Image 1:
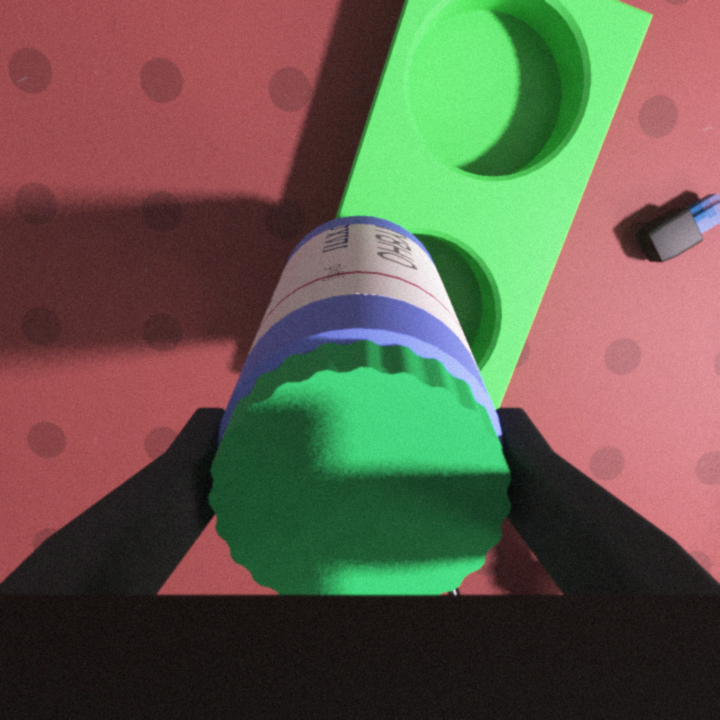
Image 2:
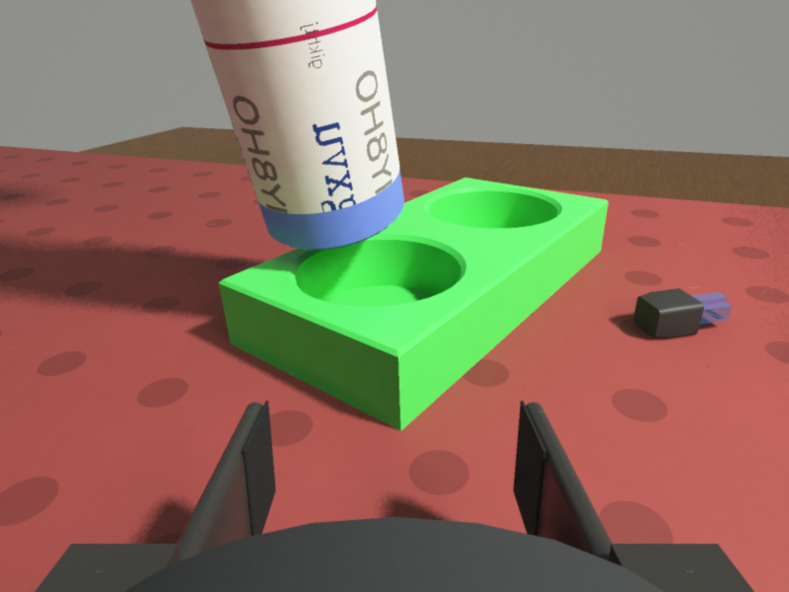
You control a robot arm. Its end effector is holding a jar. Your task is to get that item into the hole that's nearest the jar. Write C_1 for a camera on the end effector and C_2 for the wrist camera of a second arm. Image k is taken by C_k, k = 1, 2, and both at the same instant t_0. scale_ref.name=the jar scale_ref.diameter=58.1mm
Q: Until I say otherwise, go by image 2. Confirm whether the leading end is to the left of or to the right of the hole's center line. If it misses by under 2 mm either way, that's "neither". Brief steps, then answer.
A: Leading end at (336, 214), hole at (377, 264)
Gap along the axis ≈ 15.6 mm
Pushed straight in, it lands at (339, 248)
Its miss has a component of 37.6 px to the left
Scale that way ≈ 2.4 px/mm
Offset = 37.6 / 2.4 = 15.7 mm
Answer: Left
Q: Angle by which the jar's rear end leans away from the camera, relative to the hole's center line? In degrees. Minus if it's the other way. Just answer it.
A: -10
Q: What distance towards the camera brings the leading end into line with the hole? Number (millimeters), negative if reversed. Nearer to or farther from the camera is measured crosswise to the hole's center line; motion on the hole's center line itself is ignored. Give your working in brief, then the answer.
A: Leading end at (336, 214), hole at (377, 264)
Gap along the axis ≈ 15.6 mm
Pushed straight in, it lands at (339, 248)
Its miss has a component of 18.4 px further from the camera
Scale that way ≈ 0.93 px/mm
Offset = 18.4 / 0.93 = 19.8 mm
Answer: 19.8
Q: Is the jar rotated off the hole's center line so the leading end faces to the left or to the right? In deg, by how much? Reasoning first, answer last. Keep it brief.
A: Leading end at (336, 214)
50 mm back along its center line: (307, 93)
If it were straight, that would be at (325, 86)
The difference has a component of 17.1 px to the left
At about 2.72 px/mm, that's 17.1 / 2.72 = 6.3 mm
Its rear end leans asin(6.3 / 50) = 7° that way, so its leading end points to the right
Answer: Right, 7°
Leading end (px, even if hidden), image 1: (360, 293)
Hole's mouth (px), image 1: (414, 318)
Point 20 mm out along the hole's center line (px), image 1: (421, 325)
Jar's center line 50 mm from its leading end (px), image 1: (360, 345)
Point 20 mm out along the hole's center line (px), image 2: (375, 217)
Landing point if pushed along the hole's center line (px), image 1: (358, 289)
